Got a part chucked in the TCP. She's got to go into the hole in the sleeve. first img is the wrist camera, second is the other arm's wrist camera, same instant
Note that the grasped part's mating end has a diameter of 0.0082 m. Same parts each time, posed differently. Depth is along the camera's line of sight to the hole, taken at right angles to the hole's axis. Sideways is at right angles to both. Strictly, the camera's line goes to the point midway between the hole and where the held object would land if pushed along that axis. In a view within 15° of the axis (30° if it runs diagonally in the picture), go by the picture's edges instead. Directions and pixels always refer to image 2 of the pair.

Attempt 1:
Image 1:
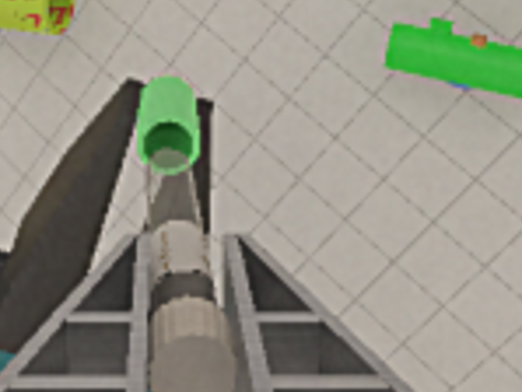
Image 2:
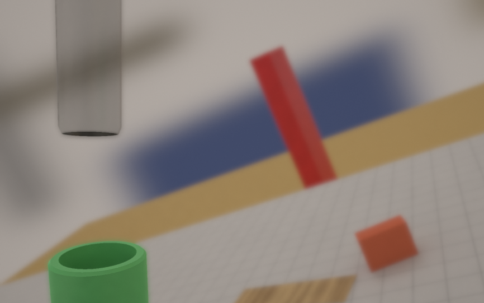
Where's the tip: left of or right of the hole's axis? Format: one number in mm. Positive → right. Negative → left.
0.0
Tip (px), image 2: x=90, y=133
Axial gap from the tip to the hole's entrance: 16.3 mm

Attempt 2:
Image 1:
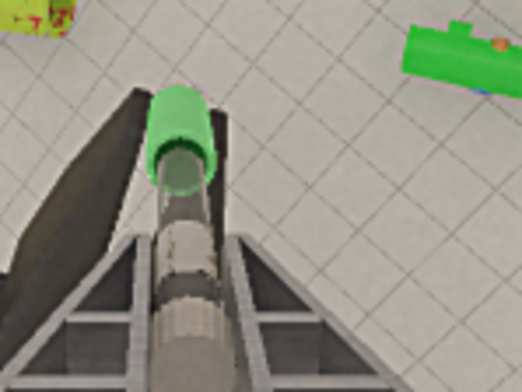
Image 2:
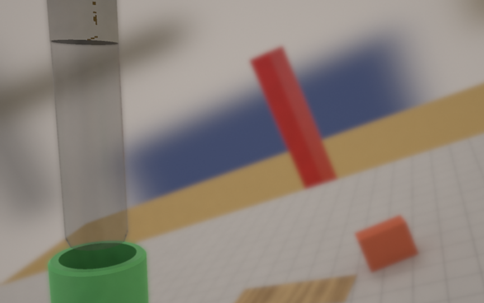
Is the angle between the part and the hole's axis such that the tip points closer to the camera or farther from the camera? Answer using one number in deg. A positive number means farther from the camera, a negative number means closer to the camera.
0
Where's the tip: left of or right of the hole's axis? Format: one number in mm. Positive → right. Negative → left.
0.0
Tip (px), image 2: x=97, y=241
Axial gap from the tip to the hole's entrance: 2.0 mm

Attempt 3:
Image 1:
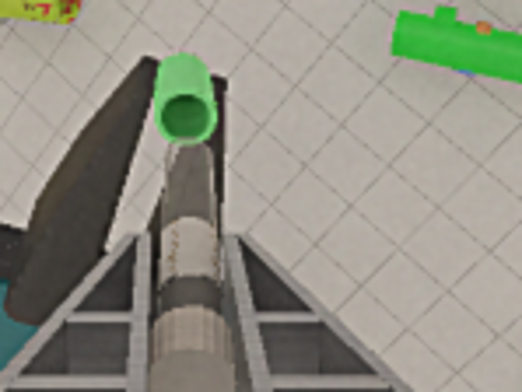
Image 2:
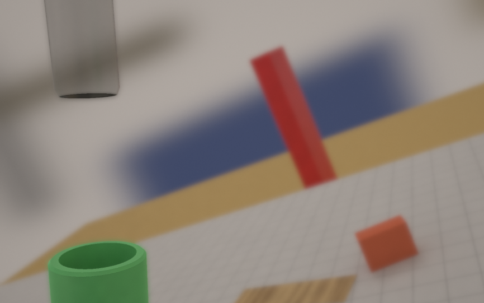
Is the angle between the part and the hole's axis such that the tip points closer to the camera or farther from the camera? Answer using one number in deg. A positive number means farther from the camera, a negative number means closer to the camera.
4
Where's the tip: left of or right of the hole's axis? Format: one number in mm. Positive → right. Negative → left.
0.0
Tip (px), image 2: x=88, y=95
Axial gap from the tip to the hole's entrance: 21.5 mm
